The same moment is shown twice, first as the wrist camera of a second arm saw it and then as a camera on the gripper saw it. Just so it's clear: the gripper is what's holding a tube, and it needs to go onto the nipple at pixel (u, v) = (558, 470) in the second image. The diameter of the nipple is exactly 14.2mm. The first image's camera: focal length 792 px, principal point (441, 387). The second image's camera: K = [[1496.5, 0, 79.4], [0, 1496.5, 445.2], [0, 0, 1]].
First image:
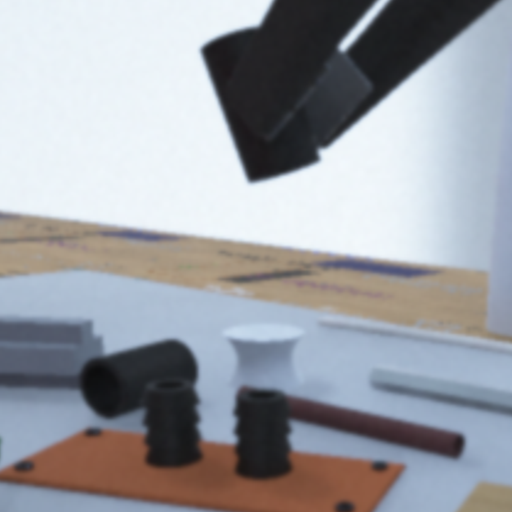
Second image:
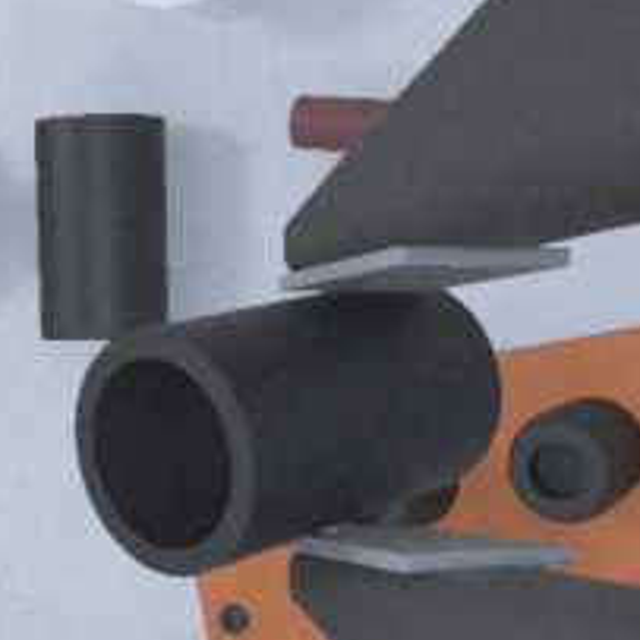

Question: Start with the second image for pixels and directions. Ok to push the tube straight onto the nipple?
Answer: No. Swing the tube's rear end 19° right and 6° toward the top of the picture, pivoting on its leading end. Move the tube 2.2 mm right and 14.1 mm toward the bottom of the picture. Then guide it straight on.
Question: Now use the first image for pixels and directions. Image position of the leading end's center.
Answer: (285, 172)
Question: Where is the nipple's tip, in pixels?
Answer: (261, 394)
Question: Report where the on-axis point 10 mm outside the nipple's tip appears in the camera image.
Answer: (260, 354)
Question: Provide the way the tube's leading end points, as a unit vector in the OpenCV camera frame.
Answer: [0.30, 0.93, 0.23]
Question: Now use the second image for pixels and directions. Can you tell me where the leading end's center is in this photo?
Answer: (410, 384)
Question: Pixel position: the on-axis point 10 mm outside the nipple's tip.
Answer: (538, 481)
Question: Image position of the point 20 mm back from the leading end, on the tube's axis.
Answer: (258, 426)
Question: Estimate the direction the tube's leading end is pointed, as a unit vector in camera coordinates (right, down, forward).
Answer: [0.74, -0.19, 0.64]
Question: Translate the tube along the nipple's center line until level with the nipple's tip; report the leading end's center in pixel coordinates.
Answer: (543, 350)
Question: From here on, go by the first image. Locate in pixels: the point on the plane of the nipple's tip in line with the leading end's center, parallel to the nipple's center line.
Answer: (288, 380)
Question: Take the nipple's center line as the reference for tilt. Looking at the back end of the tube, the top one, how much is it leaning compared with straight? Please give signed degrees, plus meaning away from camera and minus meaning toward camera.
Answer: +6°
